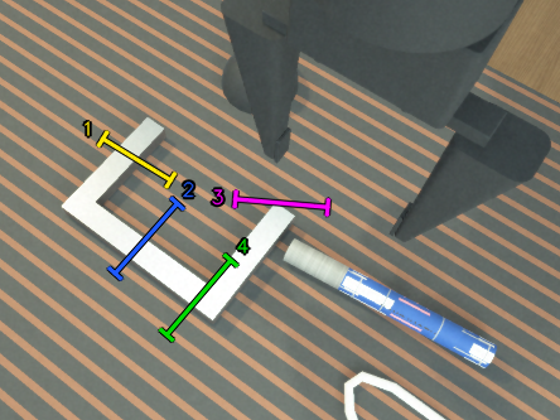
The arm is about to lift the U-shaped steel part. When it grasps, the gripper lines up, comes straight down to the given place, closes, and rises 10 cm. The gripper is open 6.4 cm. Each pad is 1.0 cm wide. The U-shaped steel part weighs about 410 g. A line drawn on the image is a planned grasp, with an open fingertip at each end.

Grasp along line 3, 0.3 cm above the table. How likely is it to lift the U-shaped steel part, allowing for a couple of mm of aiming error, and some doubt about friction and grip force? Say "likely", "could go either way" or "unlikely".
unlikely
